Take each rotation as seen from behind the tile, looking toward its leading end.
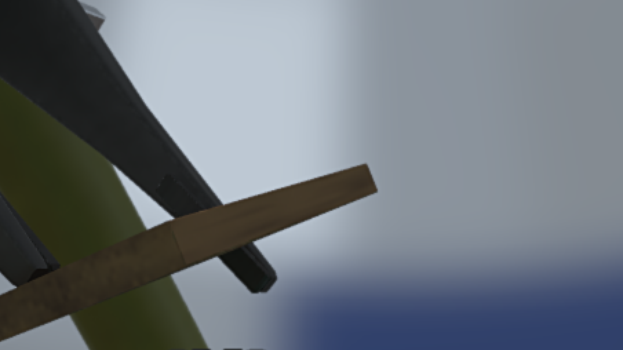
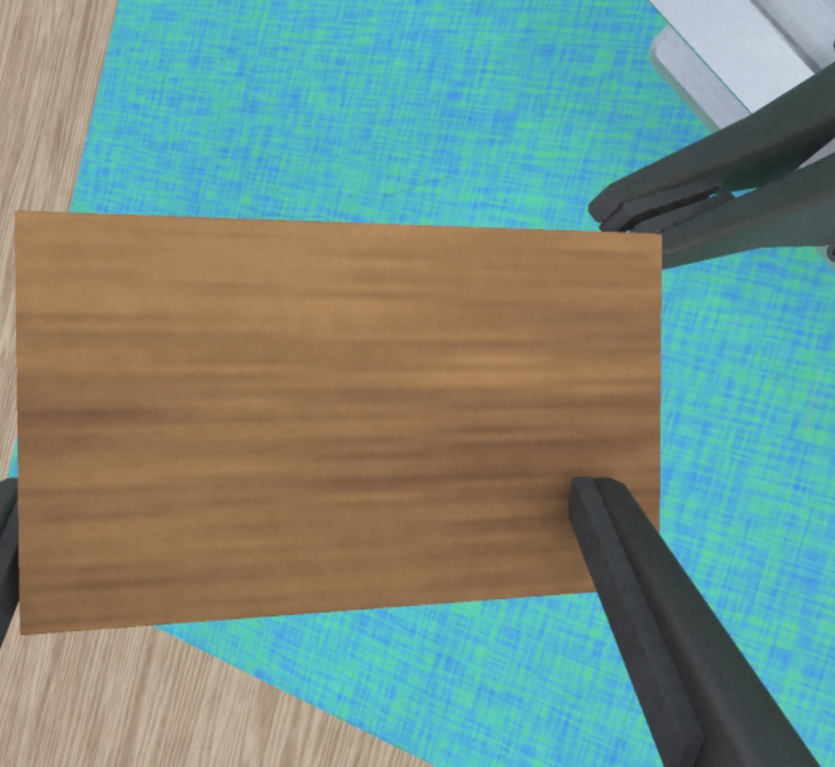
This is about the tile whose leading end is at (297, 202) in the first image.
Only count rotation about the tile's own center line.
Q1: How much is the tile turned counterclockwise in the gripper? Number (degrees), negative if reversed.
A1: -14
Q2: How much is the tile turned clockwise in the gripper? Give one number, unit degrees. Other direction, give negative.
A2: +14
